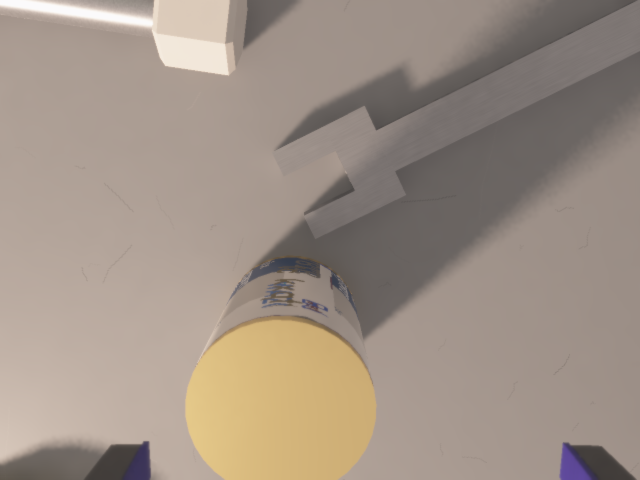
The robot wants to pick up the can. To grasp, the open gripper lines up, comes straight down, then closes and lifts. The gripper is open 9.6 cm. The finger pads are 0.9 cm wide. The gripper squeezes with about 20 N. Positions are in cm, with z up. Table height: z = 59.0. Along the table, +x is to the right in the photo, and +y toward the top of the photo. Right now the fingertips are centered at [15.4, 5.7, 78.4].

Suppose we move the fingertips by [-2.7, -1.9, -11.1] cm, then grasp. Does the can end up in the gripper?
Yes.

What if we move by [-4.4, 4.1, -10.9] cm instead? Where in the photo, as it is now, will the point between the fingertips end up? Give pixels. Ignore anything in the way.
[229, 215]

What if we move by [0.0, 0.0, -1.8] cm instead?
[351, 420]

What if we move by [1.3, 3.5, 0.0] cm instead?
[418, 315]

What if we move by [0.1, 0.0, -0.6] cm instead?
[359, 445]

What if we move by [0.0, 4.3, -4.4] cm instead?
[347, 242]
